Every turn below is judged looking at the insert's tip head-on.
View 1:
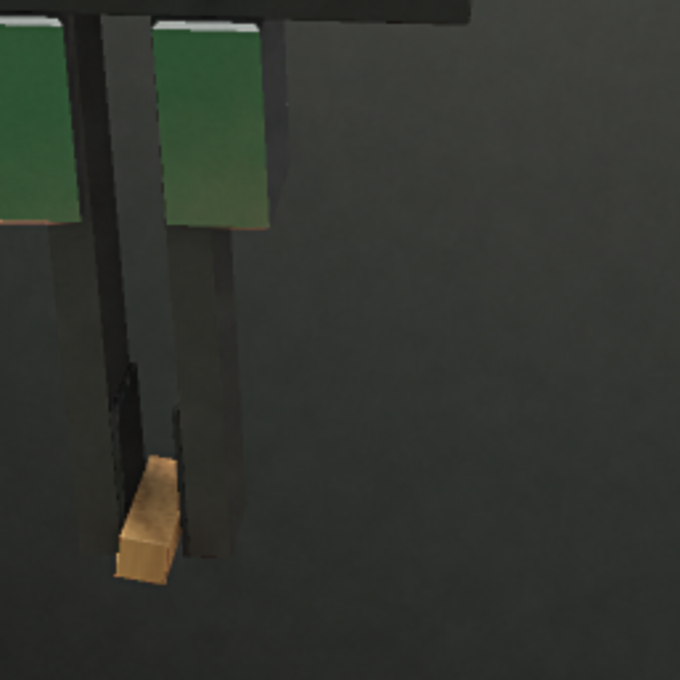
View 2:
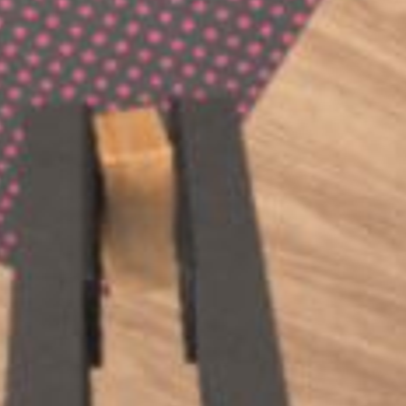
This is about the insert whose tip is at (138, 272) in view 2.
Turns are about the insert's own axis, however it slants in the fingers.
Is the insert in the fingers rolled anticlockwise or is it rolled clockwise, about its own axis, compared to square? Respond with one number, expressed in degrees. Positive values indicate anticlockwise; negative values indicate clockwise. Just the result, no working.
-10.4
